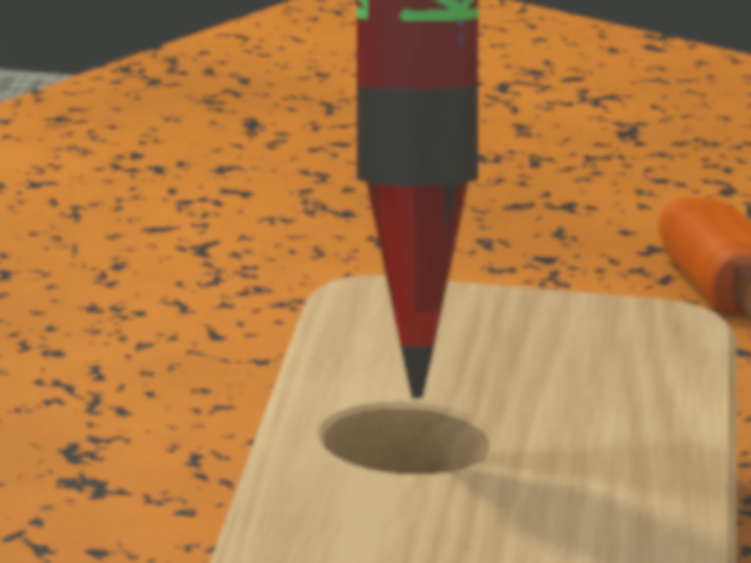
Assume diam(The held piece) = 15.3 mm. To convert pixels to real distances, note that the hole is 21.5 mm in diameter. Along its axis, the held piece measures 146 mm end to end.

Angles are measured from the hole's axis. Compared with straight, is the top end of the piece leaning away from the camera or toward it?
Away
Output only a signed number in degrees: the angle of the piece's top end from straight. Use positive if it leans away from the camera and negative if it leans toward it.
12.5
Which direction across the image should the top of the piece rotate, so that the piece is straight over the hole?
Right
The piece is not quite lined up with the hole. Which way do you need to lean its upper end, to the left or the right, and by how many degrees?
To the right, 3.1°
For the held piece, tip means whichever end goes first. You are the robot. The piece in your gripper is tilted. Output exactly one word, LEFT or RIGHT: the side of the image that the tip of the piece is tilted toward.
RIGHT
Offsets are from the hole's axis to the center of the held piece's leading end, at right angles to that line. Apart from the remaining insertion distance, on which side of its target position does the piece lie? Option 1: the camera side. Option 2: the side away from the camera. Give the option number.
1
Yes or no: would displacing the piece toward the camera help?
No
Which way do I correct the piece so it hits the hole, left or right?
left
